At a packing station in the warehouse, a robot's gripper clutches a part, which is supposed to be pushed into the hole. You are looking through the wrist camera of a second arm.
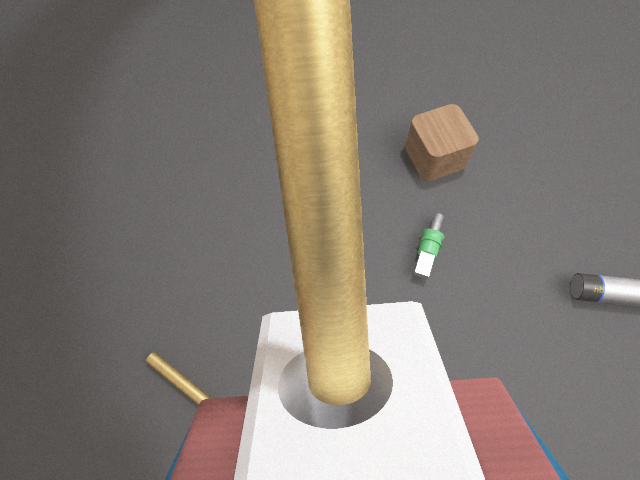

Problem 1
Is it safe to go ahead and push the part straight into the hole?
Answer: Yes. It's lined up and straight, so slide it straight in.
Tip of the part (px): (339, 380)
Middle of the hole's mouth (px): (334, 380)
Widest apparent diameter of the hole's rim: 115 px
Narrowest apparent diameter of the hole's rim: 86 px
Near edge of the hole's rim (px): (339, 428)
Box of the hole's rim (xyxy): [277, 342, 393, 428]
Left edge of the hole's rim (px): (277, 386)
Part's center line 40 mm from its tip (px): (312, 110)
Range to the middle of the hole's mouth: 7.2 cm
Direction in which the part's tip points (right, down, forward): [0.09, 0.89, 0.45]
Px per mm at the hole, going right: 6.4
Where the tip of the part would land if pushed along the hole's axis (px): (340, 387)
